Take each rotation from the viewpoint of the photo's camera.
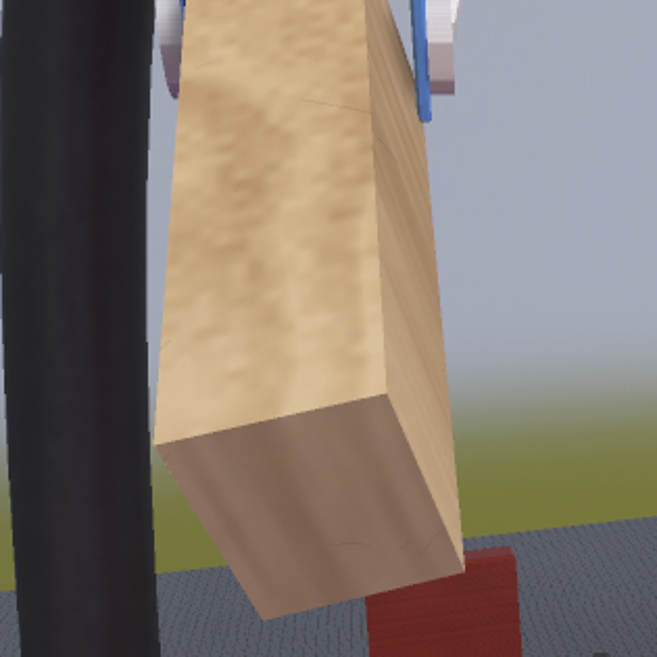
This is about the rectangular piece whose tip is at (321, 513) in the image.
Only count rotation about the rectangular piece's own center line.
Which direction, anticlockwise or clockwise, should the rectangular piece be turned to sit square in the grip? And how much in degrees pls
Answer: Clockwise, 12.1°
